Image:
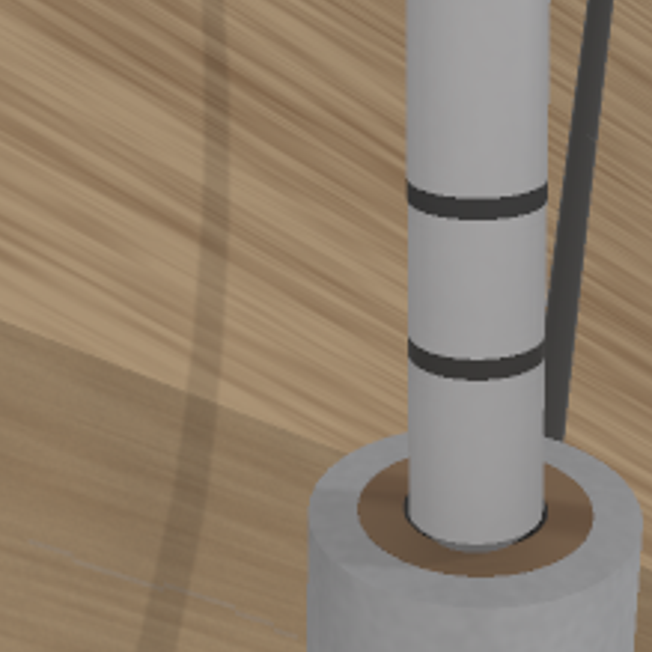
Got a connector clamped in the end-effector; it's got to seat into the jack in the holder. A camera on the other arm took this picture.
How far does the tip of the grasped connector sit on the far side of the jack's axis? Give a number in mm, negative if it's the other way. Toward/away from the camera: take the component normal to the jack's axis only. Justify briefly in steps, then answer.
Tip at (475, 528), jack at (475, 508)
Gap along the axis ≈ 0.3 mm
Pushed straight in, it lands at (475, 534)
Its miss has a component of 25.5 px toward the camera
Scale that way ≈ 11.32 px/mm
Offset = 25.5 / 11.32 = 2.3 mm
Final answer: -2.3
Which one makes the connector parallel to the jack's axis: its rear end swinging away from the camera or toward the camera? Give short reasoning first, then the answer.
Tip at (475, 528)
20 mm back along its center line: (477, 123)
If it were straight, that would be at (491, 131)
The difference has a component of 8.9 px away from the camera
At about 7.26 px/mm, that's 8.9 / 7.26 = 1.2 mm
Its rear end leans asin(1.2 / 20) = 3° that way, so its tip points toward the camera
Final answer: Toward
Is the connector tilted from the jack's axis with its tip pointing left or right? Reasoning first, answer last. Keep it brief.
Tip at (475, 528)
20 mm back along its center line: (477, 123)
If it were straight, that would be at (491, 131)
The difference has a component of 14.4 px left
At about 22.48 px/mm, that's 14.4 / 22.48 = 0.6 mm
Its rear end leans asin(0.6 / 20) = 2° that way, so its tip points right
Final answer: Right
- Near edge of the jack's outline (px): (473, 549)
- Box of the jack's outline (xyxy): [403, 471, 547, 549]
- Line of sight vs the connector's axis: 61°
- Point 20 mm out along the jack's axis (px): (490, 122)
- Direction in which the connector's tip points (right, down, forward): [0.00, 0.97, 0.23]
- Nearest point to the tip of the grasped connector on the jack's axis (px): (475, 503)
